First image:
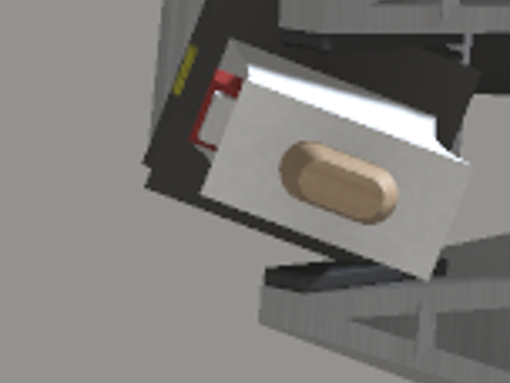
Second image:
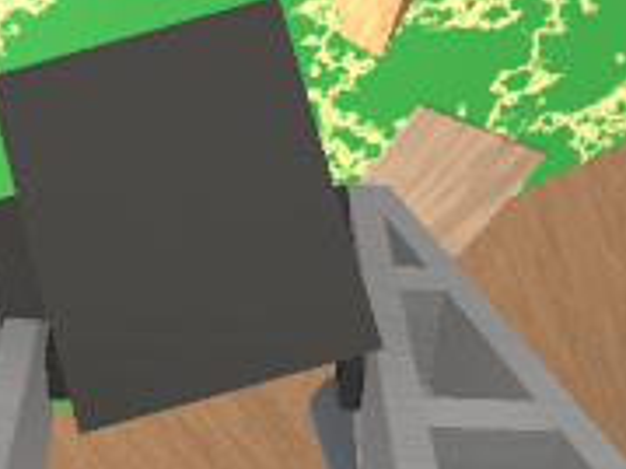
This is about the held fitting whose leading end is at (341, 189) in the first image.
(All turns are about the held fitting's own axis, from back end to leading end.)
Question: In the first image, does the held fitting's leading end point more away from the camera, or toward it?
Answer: toward
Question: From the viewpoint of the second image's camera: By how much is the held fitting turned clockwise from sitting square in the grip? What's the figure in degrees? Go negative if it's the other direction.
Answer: -17
